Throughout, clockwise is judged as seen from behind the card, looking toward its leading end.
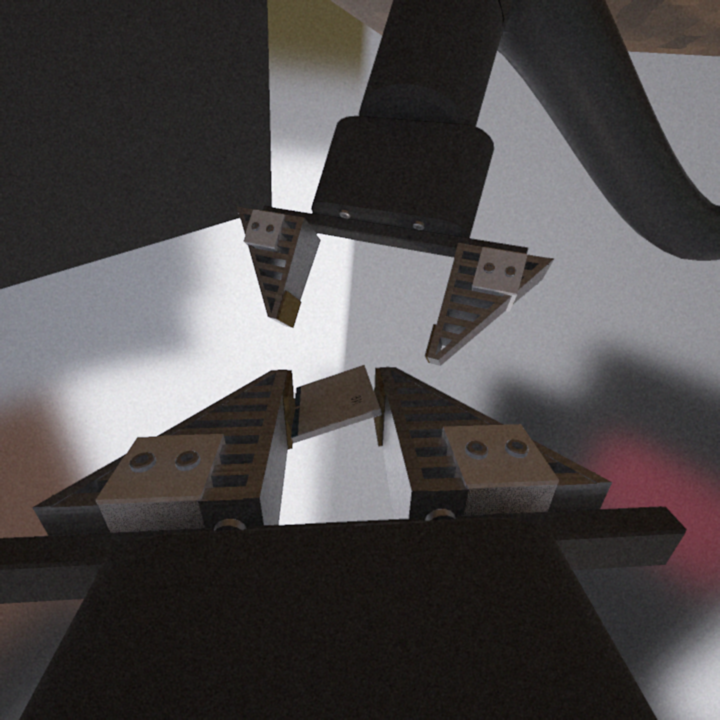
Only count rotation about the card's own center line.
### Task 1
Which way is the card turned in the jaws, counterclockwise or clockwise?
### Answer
counterclockwise
